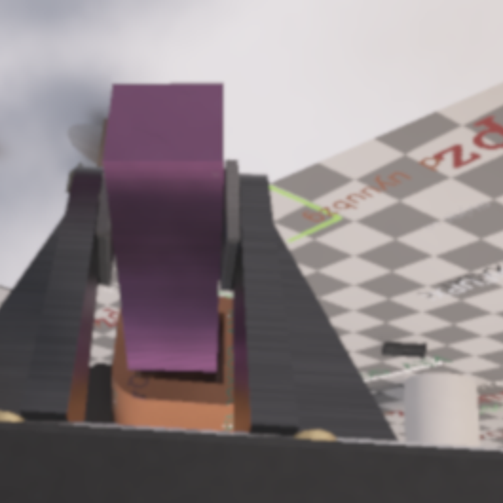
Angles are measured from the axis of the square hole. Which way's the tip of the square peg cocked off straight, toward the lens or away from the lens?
Away
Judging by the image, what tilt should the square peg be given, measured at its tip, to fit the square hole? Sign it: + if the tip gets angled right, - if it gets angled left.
-3°
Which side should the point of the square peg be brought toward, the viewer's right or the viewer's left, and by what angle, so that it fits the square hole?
The viewer's left, 3°
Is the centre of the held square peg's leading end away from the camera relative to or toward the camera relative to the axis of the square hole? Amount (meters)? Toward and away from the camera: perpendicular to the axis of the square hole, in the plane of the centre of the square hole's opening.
0.0053 m toward
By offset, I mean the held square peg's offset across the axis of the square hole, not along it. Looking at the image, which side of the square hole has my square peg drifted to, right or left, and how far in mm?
Left, 1.7 mm
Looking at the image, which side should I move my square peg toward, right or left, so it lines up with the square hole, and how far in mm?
Right, 1.7 mm
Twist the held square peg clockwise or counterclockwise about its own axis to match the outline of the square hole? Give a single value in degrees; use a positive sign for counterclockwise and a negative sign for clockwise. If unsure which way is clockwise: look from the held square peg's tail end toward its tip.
-1
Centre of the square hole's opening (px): (181, 344)
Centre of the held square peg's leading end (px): (173, 333)
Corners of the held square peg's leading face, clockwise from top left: (133, 298), (216, 299), (216, 370), (128, 368)
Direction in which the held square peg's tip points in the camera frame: [0.07, 0.62, 0.78]
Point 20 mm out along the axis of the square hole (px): (185, 285)
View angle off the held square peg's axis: 34°
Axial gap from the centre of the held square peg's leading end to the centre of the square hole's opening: 0.0112 m
